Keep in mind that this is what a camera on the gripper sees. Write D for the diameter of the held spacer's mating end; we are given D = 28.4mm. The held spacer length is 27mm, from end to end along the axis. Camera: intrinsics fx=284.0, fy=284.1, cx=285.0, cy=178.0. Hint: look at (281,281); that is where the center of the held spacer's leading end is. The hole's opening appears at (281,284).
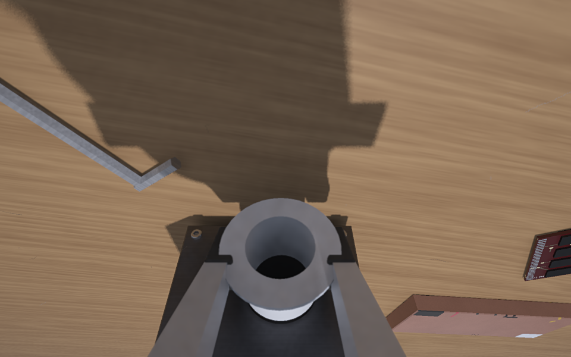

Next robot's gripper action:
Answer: It's lined up and straight, so slide it straight in.

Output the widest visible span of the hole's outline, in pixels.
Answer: 73

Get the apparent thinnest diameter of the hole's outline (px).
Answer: 72

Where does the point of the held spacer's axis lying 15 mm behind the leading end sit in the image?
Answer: (280,263)

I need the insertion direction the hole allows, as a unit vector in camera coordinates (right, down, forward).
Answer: [0.00, 0.69, 0.73]

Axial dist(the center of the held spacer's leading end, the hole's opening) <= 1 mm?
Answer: No

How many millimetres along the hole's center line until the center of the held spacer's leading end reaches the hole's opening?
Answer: 2.8 mm

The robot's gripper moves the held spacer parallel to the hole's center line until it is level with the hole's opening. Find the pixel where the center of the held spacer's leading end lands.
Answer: (281,284)
